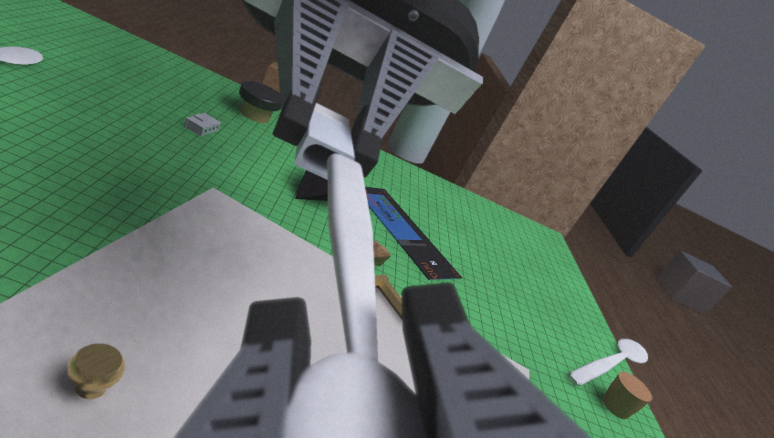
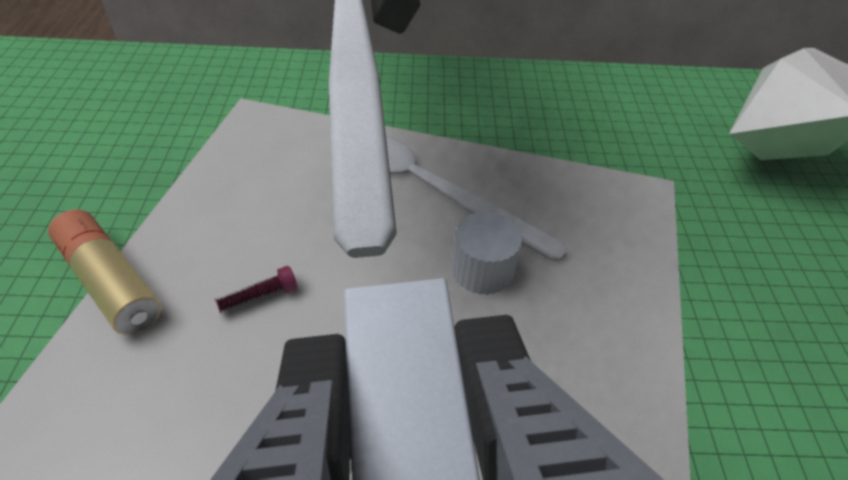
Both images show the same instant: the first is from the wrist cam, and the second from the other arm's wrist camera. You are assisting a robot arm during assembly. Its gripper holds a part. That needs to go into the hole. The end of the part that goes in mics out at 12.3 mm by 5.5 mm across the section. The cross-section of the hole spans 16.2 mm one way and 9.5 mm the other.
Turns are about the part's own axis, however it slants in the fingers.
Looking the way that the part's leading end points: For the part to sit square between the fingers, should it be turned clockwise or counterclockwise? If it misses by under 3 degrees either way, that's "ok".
counterclockwise
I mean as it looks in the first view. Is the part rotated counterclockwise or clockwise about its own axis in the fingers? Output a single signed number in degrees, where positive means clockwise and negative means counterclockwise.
29.7
